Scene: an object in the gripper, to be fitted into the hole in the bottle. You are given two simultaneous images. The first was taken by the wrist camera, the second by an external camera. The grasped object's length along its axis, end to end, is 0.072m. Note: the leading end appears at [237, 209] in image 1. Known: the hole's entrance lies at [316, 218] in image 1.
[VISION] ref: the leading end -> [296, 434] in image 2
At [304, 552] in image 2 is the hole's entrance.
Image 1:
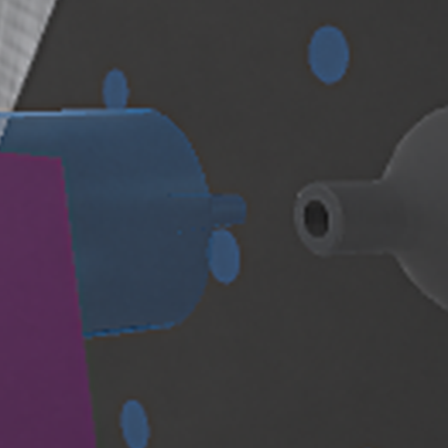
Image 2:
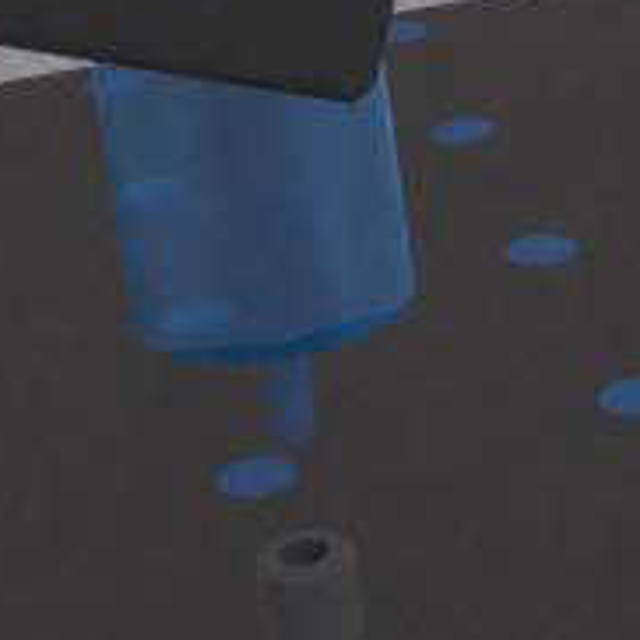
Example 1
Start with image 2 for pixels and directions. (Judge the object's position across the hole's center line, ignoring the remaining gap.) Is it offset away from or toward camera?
Toward

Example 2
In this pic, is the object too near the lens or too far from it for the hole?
Too near

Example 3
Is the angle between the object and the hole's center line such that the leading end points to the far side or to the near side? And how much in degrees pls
Near side, 1°

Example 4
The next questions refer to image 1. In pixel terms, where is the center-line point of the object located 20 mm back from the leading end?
[90, 220]

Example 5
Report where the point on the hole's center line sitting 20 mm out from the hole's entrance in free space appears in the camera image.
[180, 224]

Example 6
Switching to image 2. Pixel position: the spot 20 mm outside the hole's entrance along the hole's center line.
[276, 347]

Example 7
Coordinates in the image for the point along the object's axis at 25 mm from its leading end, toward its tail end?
[254, 165]

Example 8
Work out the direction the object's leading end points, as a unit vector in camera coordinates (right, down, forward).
[0.10, 0.95, 0.30]

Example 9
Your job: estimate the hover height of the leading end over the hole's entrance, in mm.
12 mm

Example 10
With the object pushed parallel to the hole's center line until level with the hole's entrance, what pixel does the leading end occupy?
[313, 559]

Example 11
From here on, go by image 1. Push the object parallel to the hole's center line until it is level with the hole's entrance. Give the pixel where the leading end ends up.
[319, 206]

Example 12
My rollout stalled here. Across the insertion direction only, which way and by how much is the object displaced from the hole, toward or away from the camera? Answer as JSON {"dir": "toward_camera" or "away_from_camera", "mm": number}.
{"dir": "toward_camera", "mm": 1}

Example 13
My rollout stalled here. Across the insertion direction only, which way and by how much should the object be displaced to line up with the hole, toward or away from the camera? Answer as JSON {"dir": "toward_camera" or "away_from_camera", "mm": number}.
{"dir": "away_from_camera", "mm": 1}
